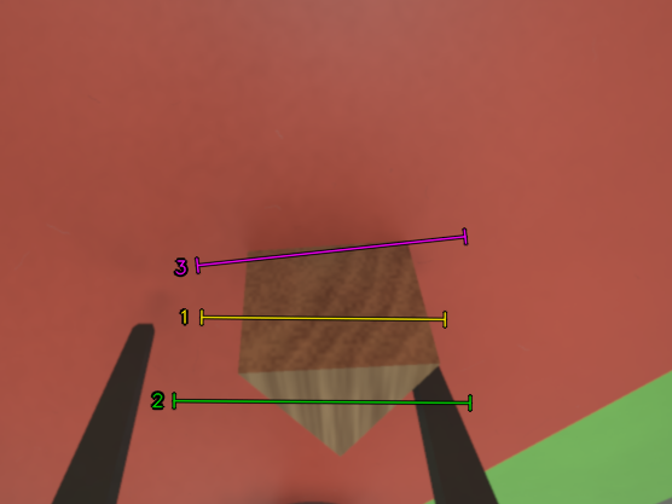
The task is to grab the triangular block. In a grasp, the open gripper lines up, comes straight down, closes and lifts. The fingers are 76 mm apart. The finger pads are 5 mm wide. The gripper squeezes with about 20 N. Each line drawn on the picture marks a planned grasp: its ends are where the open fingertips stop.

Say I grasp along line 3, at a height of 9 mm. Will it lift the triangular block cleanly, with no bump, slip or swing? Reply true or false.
false
